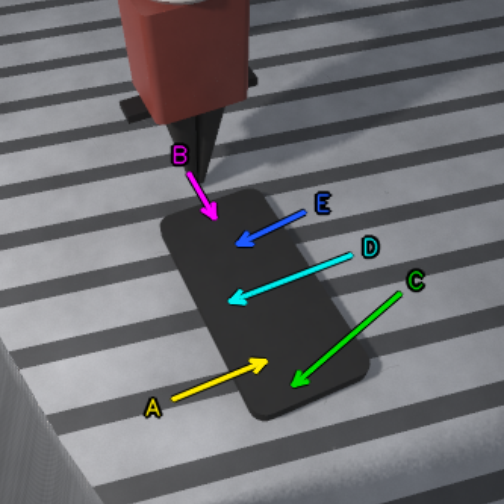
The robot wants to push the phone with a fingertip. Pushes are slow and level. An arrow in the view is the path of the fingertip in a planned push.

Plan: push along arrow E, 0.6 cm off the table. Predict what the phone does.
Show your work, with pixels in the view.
The push goes from (303, 212) to (238, 243).
In the view, it goes mostly left.
The center of mass is at (256, 291).
The push's line passes above the center of mass.
Pushing left, above the center of mass, turns it counterclockwise.
Answer: It slides, and turns counterclockwise by about 20° (seen from above).
